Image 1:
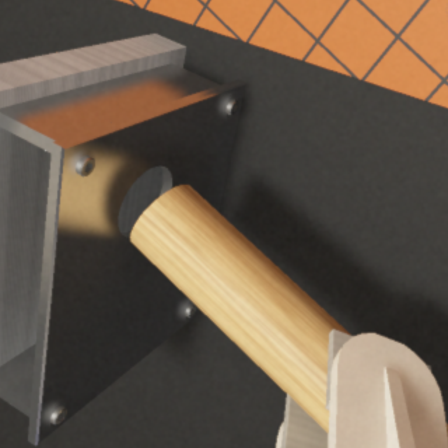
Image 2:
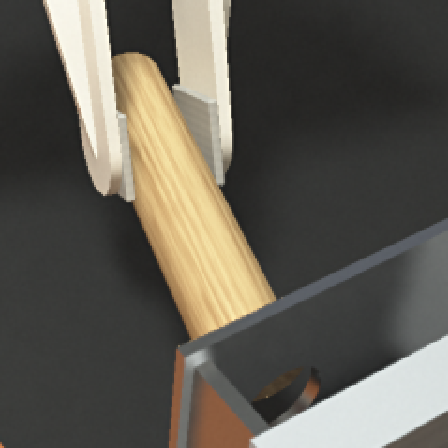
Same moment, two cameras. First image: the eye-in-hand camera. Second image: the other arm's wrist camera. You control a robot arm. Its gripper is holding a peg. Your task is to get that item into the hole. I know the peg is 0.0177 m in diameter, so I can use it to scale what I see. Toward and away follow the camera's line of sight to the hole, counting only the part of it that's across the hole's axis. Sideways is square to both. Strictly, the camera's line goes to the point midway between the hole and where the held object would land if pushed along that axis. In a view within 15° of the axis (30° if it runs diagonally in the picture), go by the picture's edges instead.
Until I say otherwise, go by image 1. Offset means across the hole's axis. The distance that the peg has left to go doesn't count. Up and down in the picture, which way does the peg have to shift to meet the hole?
Up
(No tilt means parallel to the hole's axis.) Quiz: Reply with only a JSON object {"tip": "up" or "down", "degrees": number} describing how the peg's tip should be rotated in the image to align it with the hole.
{"tip": "down", "degrees": 15}
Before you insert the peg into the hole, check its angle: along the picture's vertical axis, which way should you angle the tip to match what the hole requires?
Down
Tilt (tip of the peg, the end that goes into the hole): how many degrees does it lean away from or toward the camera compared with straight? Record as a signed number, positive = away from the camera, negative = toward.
-7°
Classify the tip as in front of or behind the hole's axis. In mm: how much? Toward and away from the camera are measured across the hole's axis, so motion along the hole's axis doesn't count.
behind, 0.4 mm
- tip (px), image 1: (162, 214)
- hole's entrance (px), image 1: (146, 202)
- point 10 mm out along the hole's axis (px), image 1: (181, 220)
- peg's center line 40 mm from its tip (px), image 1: (290, 335)
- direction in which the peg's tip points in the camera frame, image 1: [-0.75, -0.63, 0.21]
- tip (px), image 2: (259, 373)
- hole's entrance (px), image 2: (271, 394)
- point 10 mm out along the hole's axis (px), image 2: (237, 357)
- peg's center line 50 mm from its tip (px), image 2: (170, 184)
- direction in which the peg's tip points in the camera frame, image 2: [0.26, 0.68, -0.68]
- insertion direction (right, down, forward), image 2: [0.51, 0.56, -0.65]
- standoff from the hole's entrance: 4.8 mm
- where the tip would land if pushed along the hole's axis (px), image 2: (276, 391)
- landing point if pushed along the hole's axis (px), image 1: (145, 205)
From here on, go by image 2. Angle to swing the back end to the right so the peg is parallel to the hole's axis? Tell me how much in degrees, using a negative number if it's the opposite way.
-15
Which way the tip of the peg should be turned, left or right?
It should be turned to the right.
